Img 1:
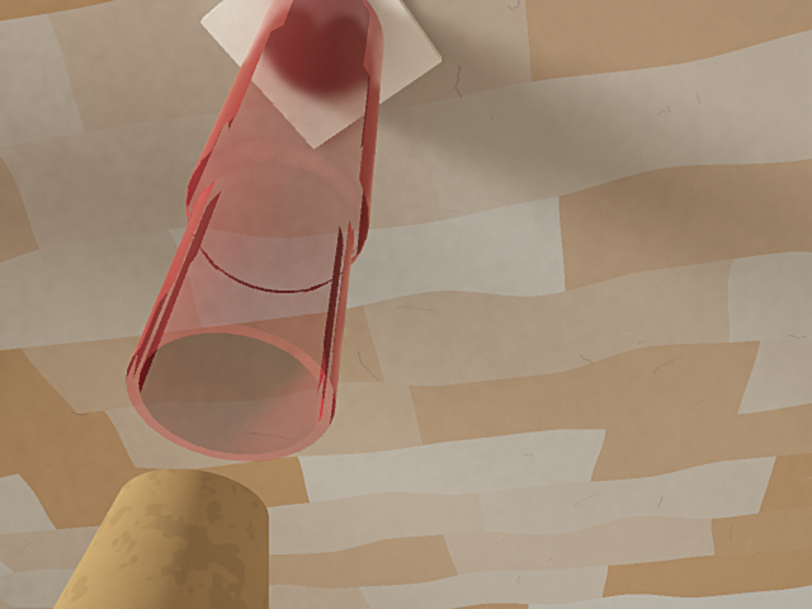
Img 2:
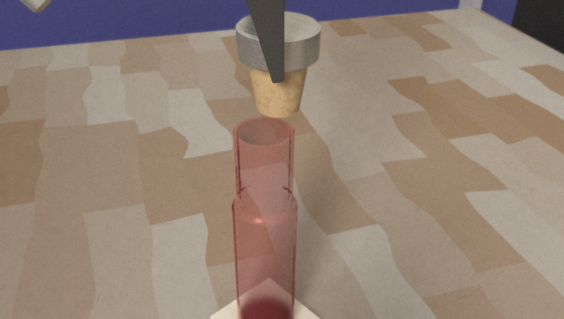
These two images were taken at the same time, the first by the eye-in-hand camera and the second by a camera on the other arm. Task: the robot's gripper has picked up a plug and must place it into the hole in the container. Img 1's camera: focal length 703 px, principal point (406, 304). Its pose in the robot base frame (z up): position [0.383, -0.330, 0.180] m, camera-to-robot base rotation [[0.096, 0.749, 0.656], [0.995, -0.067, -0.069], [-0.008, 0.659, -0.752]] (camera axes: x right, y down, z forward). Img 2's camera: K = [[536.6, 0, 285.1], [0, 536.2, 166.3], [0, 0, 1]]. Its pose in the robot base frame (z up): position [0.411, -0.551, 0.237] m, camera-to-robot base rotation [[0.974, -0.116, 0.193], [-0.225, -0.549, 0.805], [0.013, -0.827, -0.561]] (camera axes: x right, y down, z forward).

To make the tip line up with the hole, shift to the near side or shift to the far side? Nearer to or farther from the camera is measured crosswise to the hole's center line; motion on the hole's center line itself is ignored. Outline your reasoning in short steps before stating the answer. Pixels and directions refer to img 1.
Img 1: tip at (194, 513), hole at (232, 398)
Img 2: tip at (277, 107), hole at (263, 131)
Let g be the gap along the axis, d the offset away from img 1's camera, and s the offset to the right in img 1
s ≈ -1.0 mm
In img 1 it looks 13.8 mm out along the axis: 0.77 g + 0.64 d = 13.8
In img 2 it looks 5.9 mm across the axis (right is positive): 0.97 d + 0.23 s = 5.9
Solving: g = 12.7 mm, d = 6.3 mm
Answer: Near side
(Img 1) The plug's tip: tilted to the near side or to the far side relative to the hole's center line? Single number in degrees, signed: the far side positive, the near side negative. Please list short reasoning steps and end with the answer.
If it were straight, the plug would be seen about 59° from end-on
It's seen about 59° from end-on
Its rear end leans 59 - 59 = 0°
Answer: 0
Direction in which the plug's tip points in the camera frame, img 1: [0.01, -0.66, 0.75]
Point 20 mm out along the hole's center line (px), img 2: (263, 88)
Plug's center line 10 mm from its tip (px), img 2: (278, 84)
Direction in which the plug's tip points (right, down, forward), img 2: [-0.01, 0.83, 0.56]
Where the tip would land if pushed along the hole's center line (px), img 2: (277, 134)
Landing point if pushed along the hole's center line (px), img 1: (217, 427)
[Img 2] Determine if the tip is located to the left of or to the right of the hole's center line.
Right
